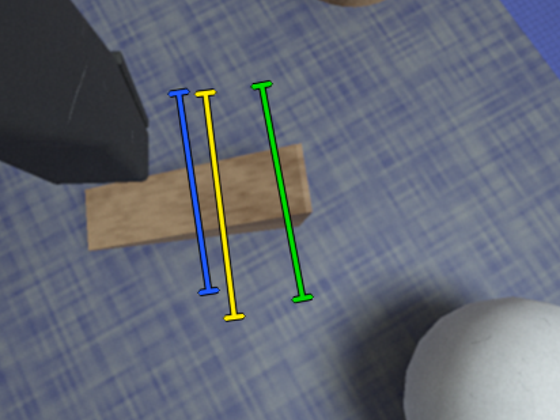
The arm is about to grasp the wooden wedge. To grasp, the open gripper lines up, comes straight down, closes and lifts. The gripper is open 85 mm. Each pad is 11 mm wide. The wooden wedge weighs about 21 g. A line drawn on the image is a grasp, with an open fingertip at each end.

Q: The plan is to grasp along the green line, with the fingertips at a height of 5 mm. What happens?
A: It's held firmly, and lifts cleanly.
